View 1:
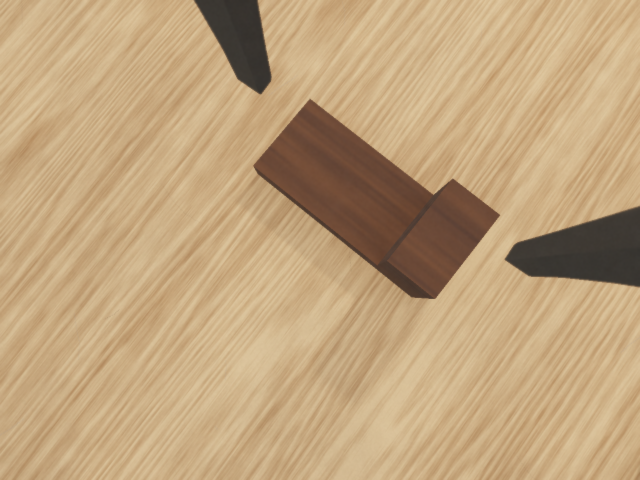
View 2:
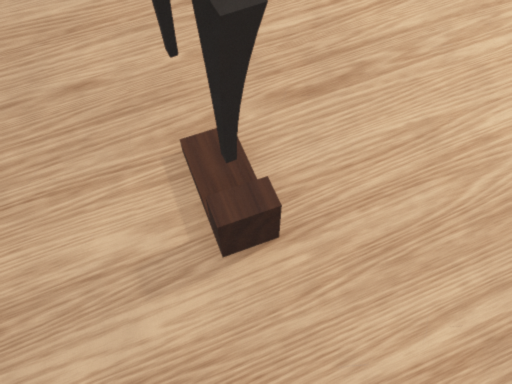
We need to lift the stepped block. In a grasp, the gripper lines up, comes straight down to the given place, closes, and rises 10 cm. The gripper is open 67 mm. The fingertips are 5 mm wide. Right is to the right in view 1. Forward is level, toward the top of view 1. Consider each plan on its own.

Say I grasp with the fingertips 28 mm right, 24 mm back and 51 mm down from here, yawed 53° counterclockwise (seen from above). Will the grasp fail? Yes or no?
Yes

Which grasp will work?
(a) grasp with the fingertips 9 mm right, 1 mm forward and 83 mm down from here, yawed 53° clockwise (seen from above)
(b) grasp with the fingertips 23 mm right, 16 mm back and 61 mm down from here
(b)

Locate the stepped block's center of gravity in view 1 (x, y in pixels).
(383, 212)

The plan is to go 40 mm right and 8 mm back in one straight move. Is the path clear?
Yes

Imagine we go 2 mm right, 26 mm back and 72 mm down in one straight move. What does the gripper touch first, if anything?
Nothing

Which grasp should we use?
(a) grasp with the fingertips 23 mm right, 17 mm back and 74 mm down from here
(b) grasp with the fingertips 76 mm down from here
(a)
